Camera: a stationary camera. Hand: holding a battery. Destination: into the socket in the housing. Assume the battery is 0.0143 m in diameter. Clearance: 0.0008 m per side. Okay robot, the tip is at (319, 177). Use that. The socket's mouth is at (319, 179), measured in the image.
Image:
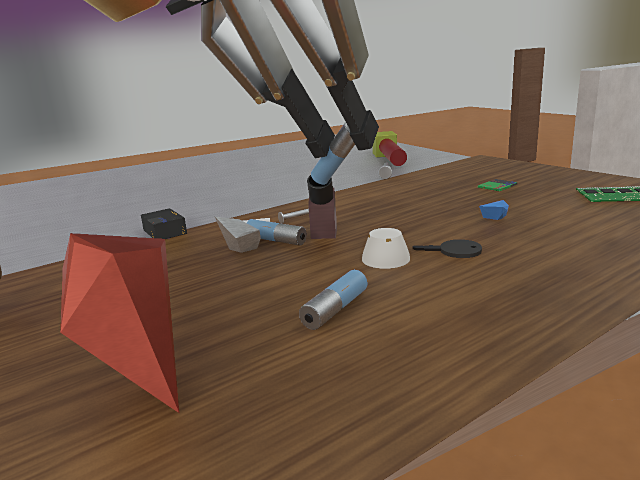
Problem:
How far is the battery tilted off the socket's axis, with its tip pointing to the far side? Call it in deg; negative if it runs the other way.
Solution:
5

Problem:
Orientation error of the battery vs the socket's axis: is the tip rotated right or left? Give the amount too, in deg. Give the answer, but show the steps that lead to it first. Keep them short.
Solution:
Tip at (319, 177)
30 mm back along its center line: (339, 149)
If it were straight, that would be at (315, 144)
The difference has a component of 23.4 px right
At about 1.44 px/mm, that's 23.4 / 1.44 = 16.2 mm
Its back end leans asin(16.2 / 30) = 33° that way, so its tip points left
Final answer: 33° left
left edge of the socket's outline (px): (308, 180)
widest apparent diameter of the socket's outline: 21 px
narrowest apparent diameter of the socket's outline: 14 px
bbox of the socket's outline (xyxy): [308, 172, 329, 186]
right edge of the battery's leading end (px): (327, 179)
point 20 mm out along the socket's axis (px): (316, 158)
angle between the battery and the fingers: 55°
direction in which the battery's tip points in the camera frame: [-0.46, 0.57, 0.67]
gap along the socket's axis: 3.8 mm
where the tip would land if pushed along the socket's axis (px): (319, 181)
